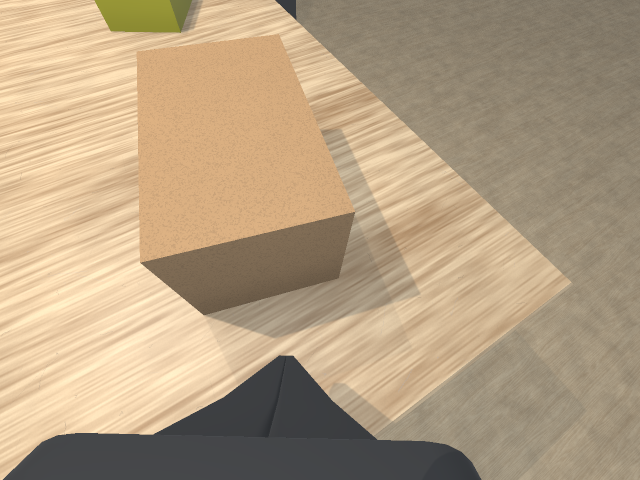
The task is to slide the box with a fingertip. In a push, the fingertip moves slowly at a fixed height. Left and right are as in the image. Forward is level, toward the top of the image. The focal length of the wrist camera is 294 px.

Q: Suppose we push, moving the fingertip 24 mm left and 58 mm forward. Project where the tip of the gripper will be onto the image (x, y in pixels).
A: [247, 241]

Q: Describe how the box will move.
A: It slides along with almost no turn.

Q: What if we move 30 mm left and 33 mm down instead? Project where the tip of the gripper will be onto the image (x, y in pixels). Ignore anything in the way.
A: [233, 367]

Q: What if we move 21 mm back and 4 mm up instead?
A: [282, 416]
